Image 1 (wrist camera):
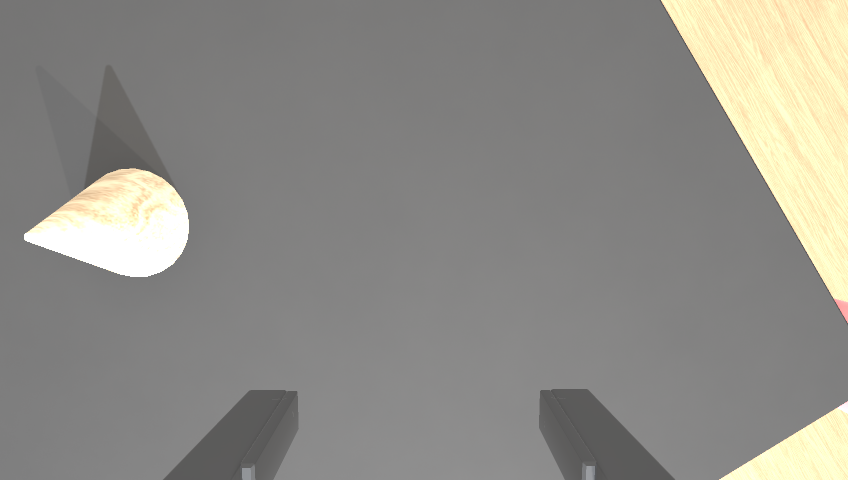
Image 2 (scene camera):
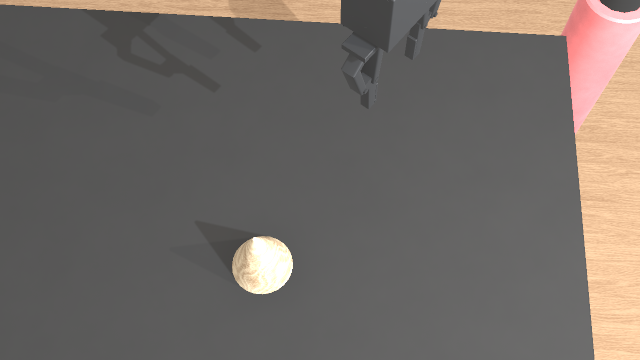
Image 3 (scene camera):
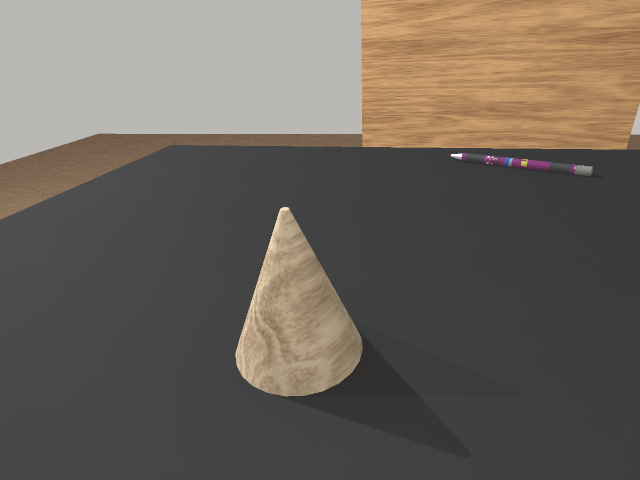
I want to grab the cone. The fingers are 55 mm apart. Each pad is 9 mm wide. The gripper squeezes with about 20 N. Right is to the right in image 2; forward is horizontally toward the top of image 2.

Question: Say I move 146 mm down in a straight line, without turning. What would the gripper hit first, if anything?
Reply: Nothing
